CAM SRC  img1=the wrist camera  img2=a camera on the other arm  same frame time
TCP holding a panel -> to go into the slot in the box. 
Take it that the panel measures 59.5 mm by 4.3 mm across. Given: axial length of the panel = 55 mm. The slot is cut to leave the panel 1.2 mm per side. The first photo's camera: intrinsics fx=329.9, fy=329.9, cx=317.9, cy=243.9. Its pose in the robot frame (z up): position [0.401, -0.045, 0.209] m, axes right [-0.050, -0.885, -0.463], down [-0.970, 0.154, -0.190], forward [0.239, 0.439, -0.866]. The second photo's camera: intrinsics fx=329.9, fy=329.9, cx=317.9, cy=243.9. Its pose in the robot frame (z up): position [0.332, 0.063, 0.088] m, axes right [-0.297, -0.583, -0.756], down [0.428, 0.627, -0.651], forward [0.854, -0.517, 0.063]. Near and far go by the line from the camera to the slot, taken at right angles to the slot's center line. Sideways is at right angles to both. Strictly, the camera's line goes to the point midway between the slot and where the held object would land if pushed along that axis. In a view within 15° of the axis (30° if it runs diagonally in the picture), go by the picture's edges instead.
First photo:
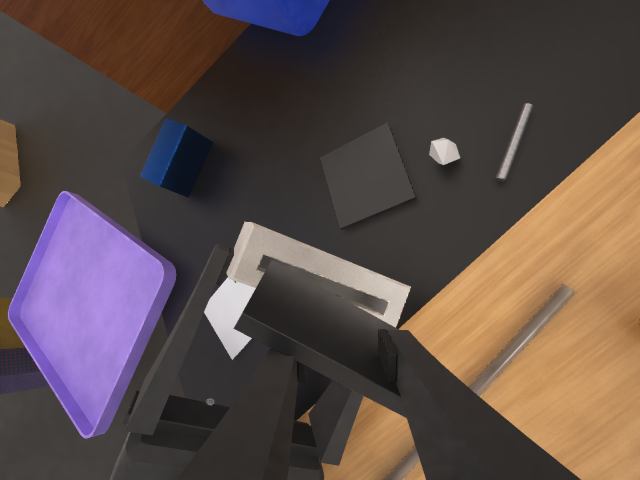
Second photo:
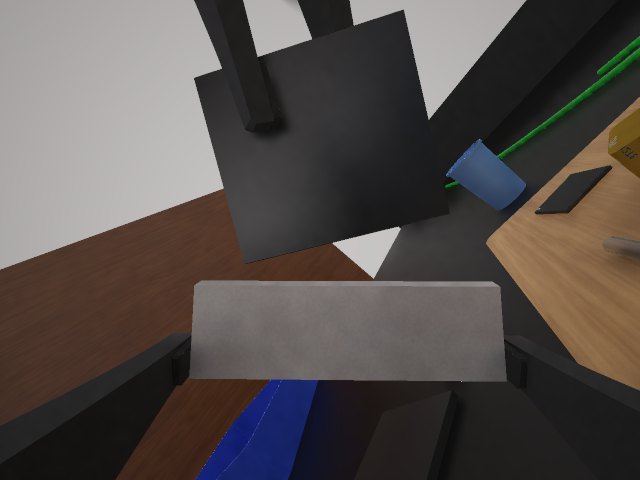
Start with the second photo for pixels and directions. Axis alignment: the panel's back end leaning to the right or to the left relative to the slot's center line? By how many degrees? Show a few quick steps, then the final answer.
Leading end at (343, 239)
50 mm back along its center line: (300, 65)
If it were straight, that would be at (342, 79)
The difference has a component of 40.0 px to the left
At about 3.4 px/mm, that's 40.0 / 3.4 = 11.8 mm
Its back end leans asin(11.8 / 50) = 14° that way, so its leading end points to the right
=> 14° left
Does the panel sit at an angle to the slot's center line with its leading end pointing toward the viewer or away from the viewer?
Away
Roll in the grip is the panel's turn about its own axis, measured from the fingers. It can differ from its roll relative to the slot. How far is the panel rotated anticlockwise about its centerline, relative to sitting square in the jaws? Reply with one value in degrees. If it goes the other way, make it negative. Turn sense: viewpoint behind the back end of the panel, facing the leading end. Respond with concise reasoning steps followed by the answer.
Across its leading end, its midline runs from (246, 263) to (447, 213)
Square in the fingers, that would run from (243, 268) to (421, 216)
So it's rolled about 30° clockwise
=> -30
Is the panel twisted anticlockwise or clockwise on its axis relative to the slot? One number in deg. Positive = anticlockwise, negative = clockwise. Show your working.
Across its leading end, its midline runs from (246, 263) to (447, 213)
Matched to the slot, that would run from (243, 265) to (443, 214)
So it's rolled about 6° clockwise
=> -6
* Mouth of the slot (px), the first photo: (328, 287)
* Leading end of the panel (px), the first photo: (336, 301)
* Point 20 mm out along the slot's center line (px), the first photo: (347, 297)
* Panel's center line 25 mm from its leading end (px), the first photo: (342, 327)
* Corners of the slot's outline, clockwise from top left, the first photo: (263, 254), (389, 302), (384, 315), (257, 270)
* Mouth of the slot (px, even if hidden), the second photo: (342, 281)
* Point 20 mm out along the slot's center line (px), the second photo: (342, 215)
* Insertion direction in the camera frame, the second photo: [0.00, 0.99, -0.13]
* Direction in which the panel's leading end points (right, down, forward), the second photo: [0.25, 0.97, 0.07]
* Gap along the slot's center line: 12.0 mm
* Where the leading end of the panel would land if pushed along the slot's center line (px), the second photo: (343, 281)
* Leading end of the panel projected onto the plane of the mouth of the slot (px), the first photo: (325, 294)
